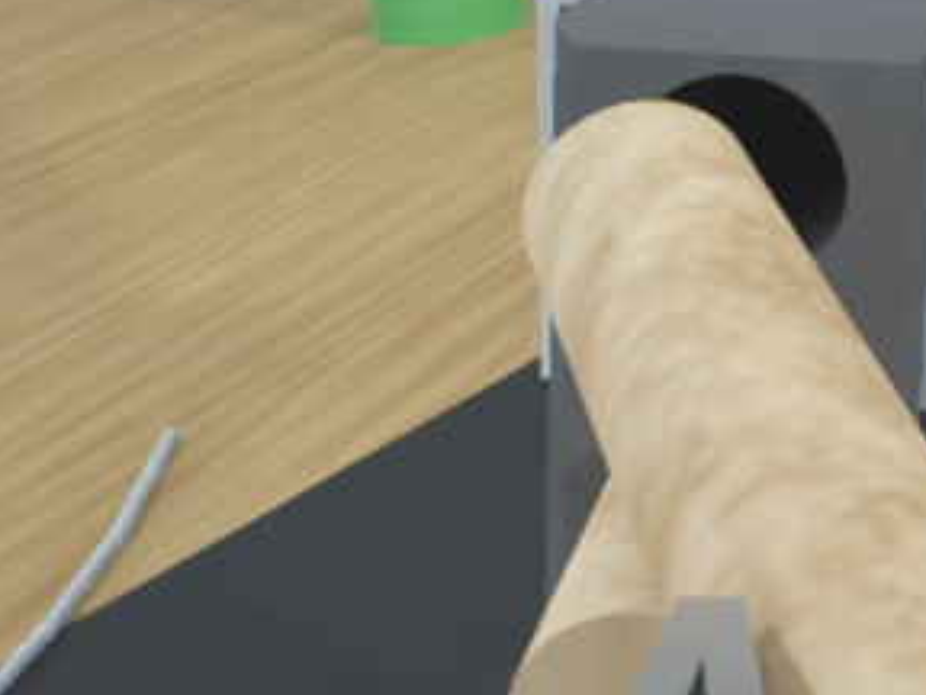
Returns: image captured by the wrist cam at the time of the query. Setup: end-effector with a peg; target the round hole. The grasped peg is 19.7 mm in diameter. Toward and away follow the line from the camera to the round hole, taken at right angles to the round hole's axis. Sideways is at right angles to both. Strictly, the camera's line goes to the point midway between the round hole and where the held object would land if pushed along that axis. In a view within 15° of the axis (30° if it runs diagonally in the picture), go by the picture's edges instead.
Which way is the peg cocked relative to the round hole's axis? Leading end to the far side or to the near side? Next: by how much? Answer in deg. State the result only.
0 degrees
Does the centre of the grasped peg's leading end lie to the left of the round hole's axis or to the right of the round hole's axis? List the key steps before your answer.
Leading end at (639, 209), round hole at (732, 186)
Gap along the axis ≈ 9.9 mm
Pushed straight in, it lands at (658, 180)
Its miss has a component of 67.2 px left
Scale that way ≈ 11.51 px/mm
Offset = 67.2 / 11.51 = 5.8 mm
Final answer: Left
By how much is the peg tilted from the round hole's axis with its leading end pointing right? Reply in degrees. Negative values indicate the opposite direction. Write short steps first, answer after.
Leading end at (639, 209)
50 mm back along its center line: (826, 585)
If it were straight, that would be at (496, 431)
The difference has a component of 369.0 px right
At about 16.82 px/mm, that's 369.0 / 16.82 = 21.9 mm
Its tail end leans asin(21.9 / 50) = 26° that way, so its leading end points left
Final answer: -26
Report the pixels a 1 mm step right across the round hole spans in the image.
11.5
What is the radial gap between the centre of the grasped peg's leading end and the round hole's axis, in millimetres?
6.5
